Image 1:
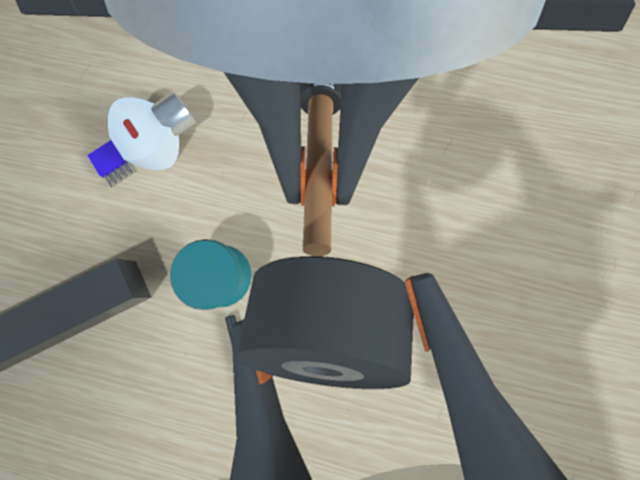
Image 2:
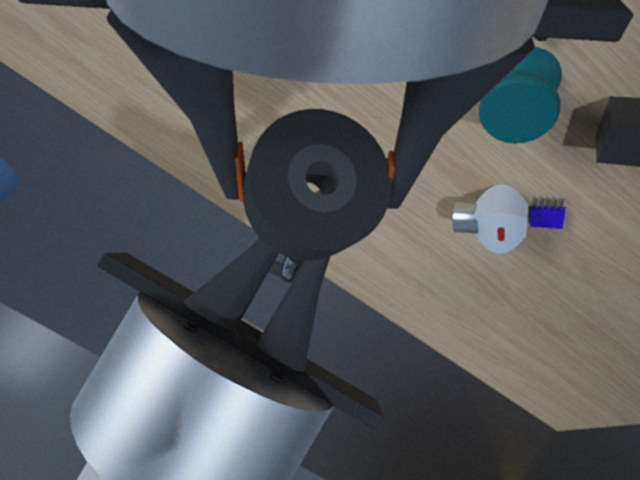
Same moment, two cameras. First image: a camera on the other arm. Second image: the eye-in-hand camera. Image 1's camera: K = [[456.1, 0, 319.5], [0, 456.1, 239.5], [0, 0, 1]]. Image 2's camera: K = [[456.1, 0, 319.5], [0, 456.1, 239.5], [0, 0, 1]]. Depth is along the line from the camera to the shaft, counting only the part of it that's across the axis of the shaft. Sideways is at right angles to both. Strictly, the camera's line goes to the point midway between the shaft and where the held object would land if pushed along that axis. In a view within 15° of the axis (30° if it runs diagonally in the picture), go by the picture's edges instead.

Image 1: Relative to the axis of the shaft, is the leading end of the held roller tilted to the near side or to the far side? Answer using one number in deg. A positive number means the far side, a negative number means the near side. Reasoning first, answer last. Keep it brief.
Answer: If it were straight, the held roller would be seen about 69° from end-on
It's seen about 70° from end-on
Its back end leans 70 - 69 = 1° to the far side, so its leading end points to the near side
Final answer: -1

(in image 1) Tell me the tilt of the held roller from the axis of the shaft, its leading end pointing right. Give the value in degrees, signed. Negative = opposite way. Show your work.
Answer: Leading end at (333, 288)
10 mm back along its center line: (327, 329)
If it were straight, that would be at (332, 329)
The difference has a component of 4.8 px left
At about 4.3 px/mm, that's 4.8 / 4.3 = 1.1 mm
Its back end leans asin(1.1 / 10) = 6° that way, so its leading end points right
Final answer: 6

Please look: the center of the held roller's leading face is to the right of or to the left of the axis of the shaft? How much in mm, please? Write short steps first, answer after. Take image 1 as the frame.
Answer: Leading end at (333, 288), shaft at (316, 250)
Gap along the axis ≈ 13.6 mm
Pushed straight on, it lands at (333, 239)
Its miss has a component of 16.3 px right
Scale that way ≈ 3.81 px/mm
Offset = 16.3 / 3.81 = 4.3 mm
Final answer: right, 4.3 mm

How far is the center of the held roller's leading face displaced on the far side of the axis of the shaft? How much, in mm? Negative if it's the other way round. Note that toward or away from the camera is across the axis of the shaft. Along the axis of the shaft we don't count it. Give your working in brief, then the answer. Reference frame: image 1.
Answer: Image 1: leading end at (333, 288), shaft at (316, 250)
Image 2: leading end at (306, 197), shaft at (322, 200)
Let g be the gap along the axis, d the offset away from image 1's camera, and s the offset to the right in image 1
s ≈ 4.3 mm
In image 1 it looks 9.3 mm out along the axis: 0.9 g + 0.44 d - 0.01 s = 9.3
In image 2 it looks -1.1 mm out along the axis: 0.33 g + 0.94 d + 0.08 s = -1.1
Solving: g = 13.4 mm, d = -6.3 mm
Final answer: -6.3
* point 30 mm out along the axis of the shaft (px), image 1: (313, 363)
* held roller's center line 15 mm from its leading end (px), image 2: (318, 182)
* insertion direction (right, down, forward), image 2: [-0.13, 0.22, 0.97]
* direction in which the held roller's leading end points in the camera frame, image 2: [-0.24, 0.18, 0.95]
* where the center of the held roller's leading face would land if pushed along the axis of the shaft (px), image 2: (302, 210)
